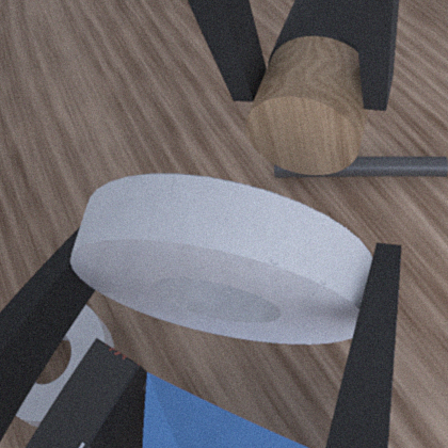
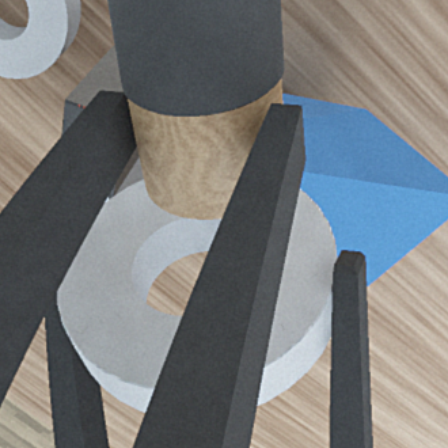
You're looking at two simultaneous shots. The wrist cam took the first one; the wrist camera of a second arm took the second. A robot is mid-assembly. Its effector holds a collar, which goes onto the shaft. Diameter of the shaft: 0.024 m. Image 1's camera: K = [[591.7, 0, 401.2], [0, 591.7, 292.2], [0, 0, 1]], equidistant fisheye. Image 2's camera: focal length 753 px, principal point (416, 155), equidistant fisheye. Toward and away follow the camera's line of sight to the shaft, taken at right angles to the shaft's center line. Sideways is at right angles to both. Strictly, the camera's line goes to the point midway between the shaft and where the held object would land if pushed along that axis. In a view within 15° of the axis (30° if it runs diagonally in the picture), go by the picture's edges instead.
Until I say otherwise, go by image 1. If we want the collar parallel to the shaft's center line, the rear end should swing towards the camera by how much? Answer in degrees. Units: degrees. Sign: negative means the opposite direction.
7
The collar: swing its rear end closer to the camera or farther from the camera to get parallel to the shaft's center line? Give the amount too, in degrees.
7 deg closer
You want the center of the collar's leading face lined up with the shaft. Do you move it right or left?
right
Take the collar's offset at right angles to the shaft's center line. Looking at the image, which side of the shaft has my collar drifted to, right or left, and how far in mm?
Left, 7.3 mm
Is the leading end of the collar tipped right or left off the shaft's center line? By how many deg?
4 deg left
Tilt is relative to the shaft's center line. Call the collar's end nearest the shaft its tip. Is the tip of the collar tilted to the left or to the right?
The tip is tilted to the left.
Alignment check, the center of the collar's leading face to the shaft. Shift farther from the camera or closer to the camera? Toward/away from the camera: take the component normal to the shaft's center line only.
closer
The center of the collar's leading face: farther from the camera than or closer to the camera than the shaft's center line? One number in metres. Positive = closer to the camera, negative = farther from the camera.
-0.0066
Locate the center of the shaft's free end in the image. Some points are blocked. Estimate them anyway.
(301, 138)
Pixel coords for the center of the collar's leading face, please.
(228, 247)
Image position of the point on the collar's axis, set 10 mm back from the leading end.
(217, 296)
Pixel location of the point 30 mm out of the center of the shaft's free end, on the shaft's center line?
(264, 265)
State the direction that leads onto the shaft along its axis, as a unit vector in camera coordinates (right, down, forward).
[0.13, -0.88, 0.45]
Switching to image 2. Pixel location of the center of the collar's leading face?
(192, 263)
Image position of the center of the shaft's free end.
(216, 173)
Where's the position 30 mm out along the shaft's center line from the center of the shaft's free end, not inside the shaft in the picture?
(235, 299)
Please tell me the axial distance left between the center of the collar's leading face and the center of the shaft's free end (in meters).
0.0252
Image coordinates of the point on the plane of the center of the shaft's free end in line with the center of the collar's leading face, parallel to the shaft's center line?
(172, 156)
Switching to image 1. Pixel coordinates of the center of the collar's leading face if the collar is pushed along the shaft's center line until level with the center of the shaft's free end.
(262, 146)
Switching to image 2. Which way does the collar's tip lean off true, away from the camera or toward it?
Toward
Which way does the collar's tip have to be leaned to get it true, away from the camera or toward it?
Away
